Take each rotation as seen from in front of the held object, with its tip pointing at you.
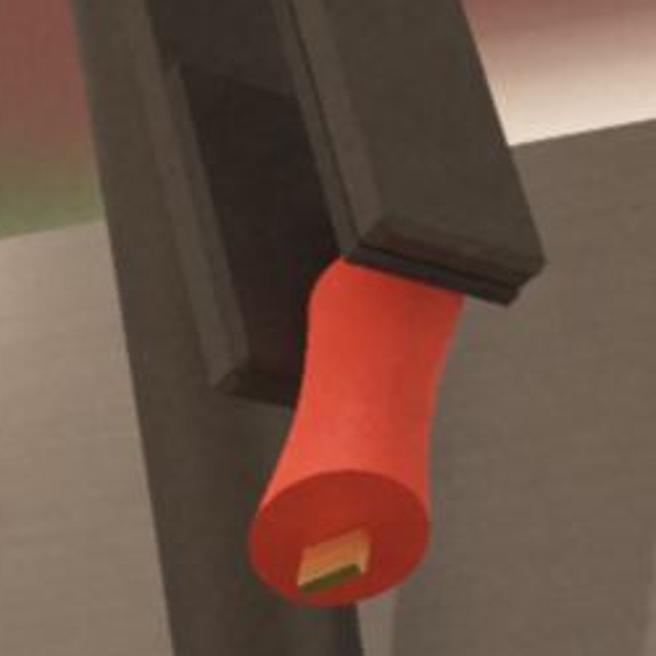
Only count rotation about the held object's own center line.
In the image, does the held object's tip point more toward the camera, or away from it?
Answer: toward

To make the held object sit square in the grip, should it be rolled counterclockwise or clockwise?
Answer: counterclockwise
